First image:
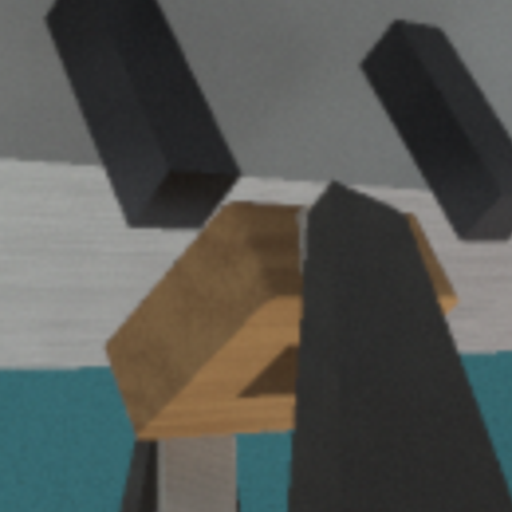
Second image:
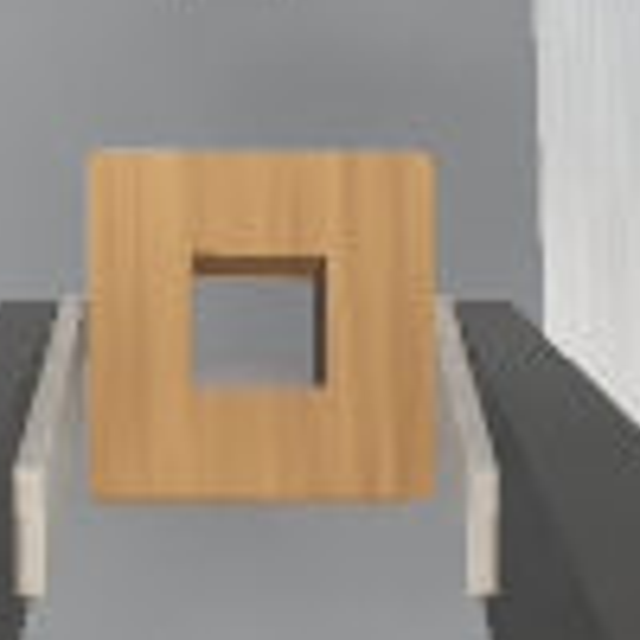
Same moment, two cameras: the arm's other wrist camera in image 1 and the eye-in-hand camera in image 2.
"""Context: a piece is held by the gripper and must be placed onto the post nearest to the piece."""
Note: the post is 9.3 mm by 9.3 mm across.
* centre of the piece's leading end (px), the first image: (259, 280)
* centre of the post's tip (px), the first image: (185, 201)
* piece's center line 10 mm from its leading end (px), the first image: (295, 362)
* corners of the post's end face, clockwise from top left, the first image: (169, 170), (242, 175), (199, 231), (128, 227)
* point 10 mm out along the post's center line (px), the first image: (219, 278)
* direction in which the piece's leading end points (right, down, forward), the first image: [-0.33, -0.77, 0.54]
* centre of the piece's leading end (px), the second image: (251, 338)
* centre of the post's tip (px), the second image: (247, 416)
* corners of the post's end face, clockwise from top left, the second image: (189, 360), (303, 358), (305, 472), (191, 473)
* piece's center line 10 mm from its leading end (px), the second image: (258, 322)
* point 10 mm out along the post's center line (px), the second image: (250, 405)
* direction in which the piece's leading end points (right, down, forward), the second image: [-0.06, 0.13, 0.99]
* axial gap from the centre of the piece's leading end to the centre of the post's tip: 10 mm
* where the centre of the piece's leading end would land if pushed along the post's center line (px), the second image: (248, 352)
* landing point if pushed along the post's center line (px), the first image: (224, 205)

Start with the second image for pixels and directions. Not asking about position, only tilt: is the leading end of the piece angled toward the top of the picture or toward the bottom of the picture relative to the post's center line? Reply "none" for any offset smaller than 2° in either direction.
none

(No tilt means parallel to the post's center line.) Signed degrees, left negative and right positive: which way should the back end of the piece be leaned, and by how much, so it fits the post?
-2°

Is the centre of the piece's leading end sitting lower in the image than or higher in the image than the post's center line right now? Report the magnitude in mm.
5 mm higher

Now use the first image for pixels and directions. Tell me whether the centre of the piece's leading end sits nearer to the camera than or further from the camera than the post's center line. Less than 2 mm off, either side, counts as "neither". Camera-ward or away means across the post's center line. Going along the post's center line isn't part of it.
further

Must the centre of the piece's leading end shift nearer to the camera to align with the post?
yes
